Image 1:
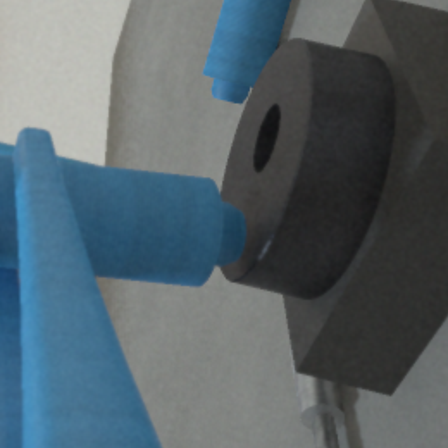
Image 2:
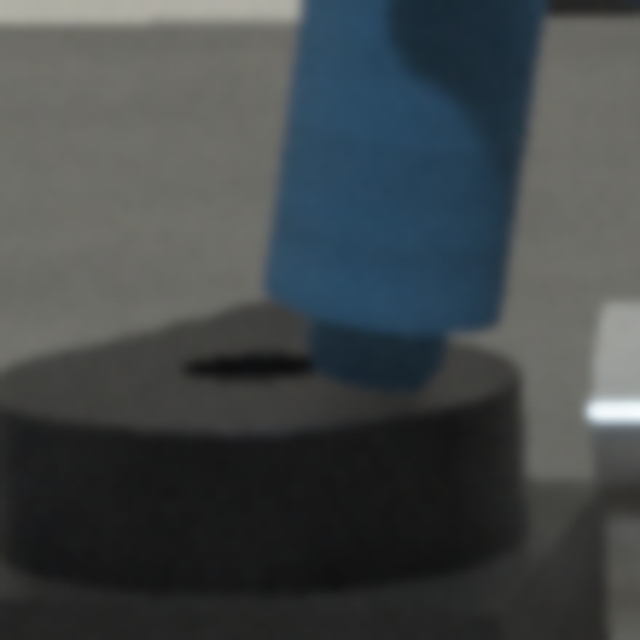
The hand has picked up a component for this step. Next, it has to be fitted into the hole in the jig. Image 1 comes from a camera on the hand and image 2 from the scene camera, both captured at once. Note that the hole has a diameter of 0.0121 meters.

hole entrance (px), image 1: (266, 138)
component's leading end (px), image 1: (235, 235)
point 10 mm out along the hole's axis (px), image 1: (208, 124)
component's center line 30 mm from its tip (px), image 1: (60, 217)
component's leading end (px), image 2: (371, 376)
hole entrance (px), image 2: (254, 366)
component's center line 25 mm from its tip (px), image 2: (415, 61)
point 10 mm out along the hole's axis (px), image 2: (249, 244)
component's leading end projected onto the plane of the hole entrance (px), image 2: (371, 398)
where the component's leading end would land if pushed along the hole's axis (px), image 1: (245, 238)

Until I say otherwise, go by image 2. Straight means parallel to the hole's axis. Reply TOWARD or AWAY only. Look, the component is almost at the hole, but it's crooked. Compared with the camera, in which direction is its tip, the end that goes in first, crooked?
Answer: AWAY

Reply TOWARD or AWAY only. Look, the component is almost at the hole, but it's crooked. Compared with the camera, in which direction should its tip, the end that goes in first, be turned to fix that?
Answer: TOWARD

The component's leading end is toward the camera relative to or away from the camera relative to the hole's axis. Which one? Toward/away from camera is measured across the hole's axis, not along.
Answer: toward

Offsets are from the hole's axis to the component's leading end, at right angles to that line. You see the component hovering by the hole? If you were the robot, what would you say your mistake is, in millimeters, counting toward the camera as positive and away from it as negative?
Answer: +15 mm

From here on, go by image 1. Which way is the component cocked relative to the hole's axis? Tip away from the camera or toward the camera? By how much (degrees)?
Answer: away, 8°

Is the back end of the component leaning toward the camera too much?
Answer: Yes
